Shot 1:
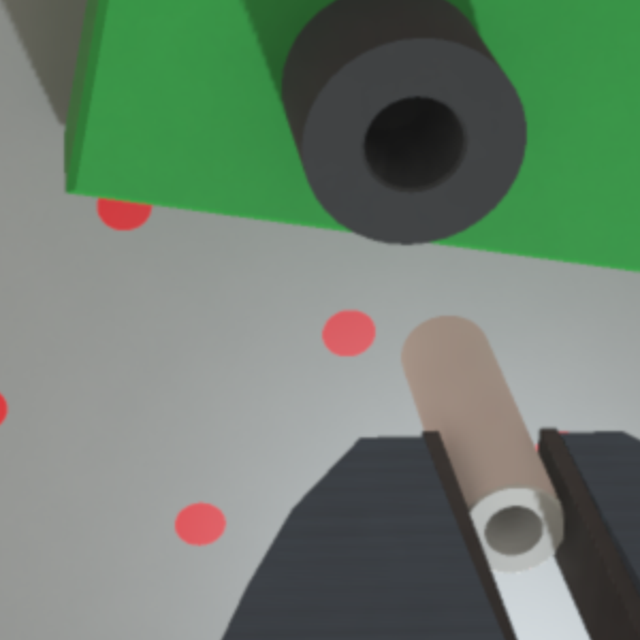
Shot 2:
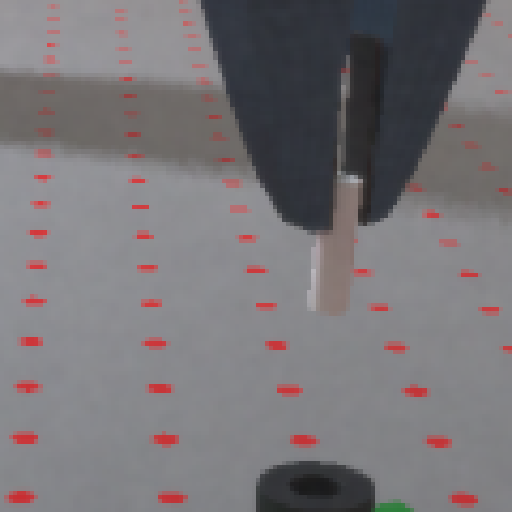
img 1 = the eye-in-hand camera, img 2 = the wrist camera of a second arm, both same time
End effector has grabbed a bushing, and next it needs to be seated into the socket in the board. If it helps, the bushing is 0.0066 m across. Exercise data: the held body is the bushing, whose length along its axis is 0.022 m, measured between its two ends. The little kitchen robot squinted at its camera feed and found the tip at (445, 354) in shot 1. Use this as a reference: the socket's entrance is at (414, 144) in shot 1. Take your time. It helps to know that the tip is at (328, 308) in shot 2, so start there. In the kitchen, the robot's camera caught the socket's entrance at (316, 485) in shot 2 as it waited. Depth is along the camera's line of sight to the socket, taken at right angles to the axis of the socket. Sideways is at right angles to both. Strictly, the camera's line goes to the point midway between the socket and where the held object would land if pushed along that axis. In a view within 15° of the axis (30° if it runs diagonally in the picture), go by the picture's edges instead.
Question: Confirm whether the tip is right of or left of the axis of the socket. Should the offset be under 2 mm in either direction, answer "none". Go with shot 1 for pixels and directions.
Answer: left
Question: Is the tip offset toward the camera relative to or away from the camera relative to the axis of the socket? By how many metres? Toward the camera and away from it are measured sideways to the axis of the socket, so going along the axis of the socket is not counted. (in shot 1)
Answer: 0.002 m away
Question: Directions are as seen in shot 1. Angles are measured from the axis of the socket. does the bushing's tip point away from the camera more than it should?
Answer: yes
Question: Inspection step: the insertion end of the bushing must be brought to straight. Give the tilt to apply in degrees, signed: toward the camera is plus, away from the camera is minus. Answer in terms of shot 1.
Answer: 2°
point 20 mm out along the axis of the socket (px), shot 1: (464, 246)
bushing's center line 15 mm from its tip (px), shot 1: (489, 467)
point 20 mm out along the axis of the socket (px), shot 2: (323, 375)
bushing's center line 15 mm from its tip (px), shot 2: (337, 221)
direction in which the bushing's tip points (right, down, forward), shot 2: [-0.10, 0.92, 0.38]
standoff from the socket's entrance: 0.030 m
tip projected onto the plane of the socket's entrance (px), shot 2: (317, 473)
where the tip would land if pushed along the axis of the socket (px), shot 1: (374, 183)
